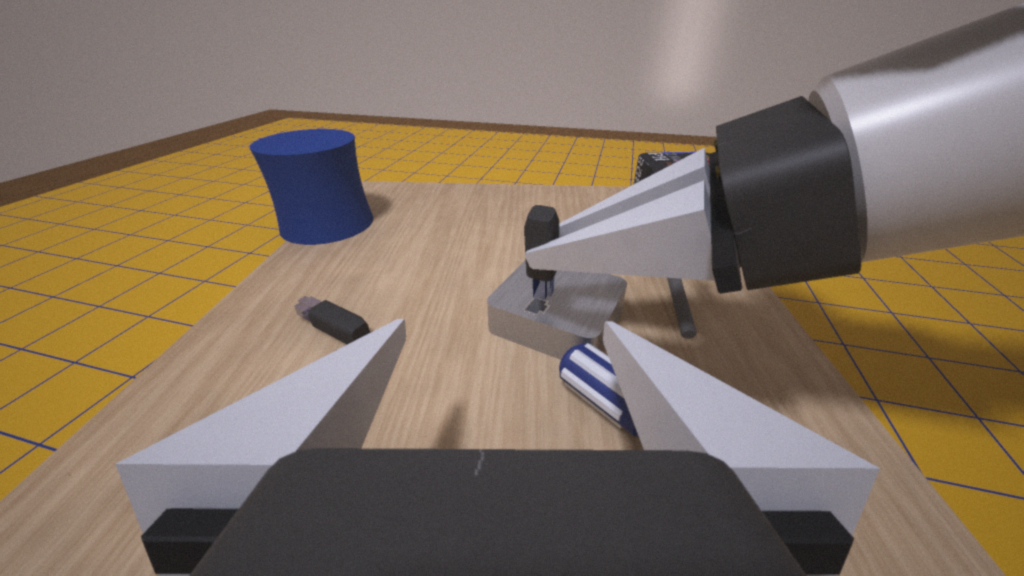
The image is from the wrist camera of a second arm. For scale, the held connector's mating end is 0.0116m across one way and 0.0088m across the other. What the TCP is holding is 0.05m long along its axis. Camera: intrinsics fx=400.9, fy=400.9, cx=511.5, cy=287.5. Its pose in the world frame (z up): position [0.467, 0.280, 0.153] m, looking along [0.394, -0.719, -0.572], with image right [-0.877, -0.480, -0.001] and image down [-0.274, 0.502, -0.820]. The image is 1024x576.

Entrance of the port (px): [535, 305]
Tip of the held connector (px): [542, 291]
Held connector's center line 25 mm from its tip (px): [542, 256]
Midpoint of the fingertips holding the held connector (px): [534, 251]
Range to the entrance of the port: 21.9 cm
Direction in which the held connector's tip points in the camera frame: [0.06, 0.69, 0.72]
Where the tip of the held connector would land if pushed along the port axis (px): [541, 307]
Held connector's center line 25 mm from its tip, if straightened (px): [544, 249]

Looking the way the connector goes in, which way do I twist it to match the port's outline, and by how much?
Clockwise, 7°

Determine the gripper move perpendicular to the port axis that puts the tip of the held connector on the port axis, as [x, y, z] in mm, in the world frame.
[3.5, 0.1, 0.0]

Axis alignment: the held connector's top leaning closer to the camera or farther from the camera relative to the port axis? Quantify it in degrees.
12° closer

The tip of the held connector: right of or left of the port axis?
Right

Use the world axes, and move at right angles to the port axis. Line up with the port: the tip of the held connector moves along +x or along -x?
+x

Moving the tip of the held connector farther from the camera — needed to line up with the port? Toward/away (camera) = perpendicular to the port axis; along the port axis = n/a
Yes

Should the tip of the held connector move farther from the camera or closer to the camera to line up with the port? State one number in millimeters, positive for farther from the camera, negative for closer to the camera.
+1.4

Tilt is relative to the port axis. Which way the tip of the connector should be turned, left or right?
It should be turned to the left.

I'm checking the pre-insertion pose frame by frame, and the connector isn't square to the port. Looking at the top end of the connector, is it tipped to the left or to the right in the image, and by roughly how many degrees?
To the left, about 3°
